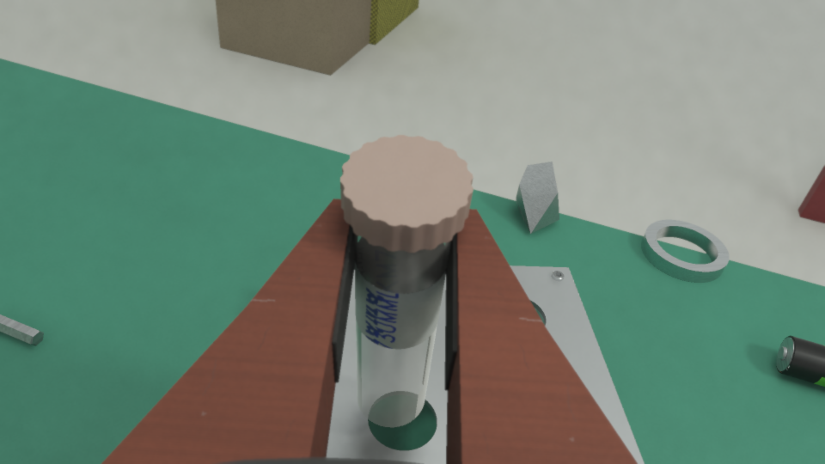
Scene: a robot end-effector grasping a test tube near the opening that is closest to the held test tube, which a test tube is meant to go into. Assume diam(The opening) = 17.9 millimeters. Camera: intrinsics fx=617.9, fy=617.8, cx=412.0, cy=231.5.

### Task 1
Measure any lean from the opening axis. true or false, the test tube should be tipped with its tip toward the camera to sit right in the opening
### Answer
true
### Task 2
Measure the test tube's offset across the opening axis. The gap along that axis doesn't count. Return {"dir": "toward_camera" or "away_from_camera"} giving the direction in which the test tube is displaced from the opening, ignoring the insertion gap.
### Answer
{"dir": "toward_camera"}
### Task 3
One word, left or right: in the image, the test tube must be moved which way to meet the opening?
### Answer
right
